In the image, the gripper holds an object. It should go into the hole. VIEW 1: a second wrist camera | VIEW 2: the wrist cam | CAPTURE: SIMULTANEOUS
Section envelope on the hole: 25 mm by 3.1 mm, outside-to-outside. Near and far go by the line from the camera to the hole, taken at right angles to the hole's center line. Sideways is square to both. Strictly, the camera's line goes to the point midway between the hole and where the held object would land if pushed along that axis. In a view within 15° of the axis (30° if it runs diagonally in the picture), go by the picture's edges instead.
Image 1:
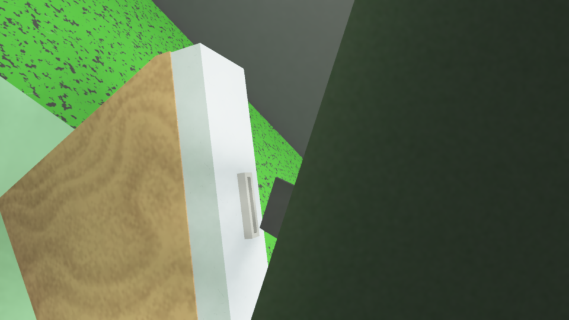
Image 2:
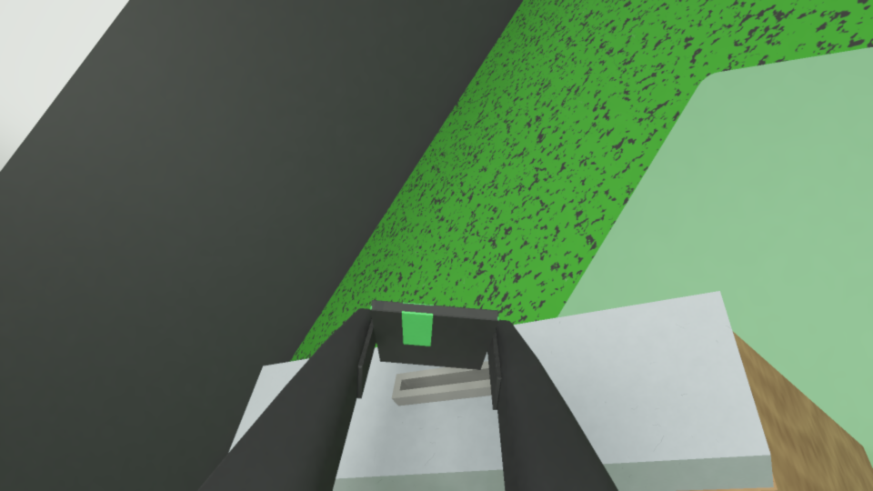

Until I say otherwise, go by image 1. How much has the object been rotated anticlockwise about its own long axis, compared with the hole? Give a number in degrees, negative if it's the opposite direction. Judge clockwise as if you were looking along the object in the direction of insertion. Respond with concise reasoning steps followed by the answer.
Across its leading end, its midline runs from (260, 227) to (276, 176)
Matched to the hole, that would run from (260, 227) to (276, 176)
So it's rolled about 0°
Final answer: 0
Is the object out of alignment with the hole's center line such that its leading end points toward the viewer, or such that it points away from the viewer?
away
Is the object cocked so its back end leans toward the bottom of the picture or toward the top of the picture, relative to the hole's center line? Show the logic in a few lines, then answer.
Leading end at (268, 202)
10 mm back along its center line: (285, 211)
If it were straight, that would be at (289, 199)
The difference has a component of 11.3 px toward the bottom of the picture
At about 2.37 px/mm, that's 11.3 / 2.37 = 4.8 mm
Its back end leans asin(4.8 / 10) = 29° that way, so its leading end points toward the top of the picture
Final answer: down
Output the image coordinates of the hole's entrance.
(252, 204)
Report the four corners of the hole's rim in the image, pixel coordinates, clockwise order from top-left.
(247, 176), (250, 176), (257, 232), (253, 233)
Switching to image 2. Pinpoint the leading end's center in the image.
(430, 361)
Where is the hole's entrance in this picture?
(444, 379)
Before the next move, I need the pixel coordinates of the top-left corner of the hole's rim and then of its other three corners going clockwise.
(401, 379), (491, 367), (491, 379), (399, 390)
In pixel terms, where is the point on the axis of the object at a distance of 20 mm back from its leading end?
(433, 332)
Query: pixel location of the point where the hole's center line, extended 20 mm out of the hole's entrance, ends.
(407, 334)
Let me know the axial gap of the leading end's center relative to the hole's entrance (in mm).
8.0
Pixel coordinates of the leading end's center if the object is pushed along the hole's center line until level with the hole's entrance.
(444, 378)
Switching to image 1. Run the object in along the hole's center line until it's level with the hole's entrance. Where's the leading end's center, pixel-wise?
(252, 204)
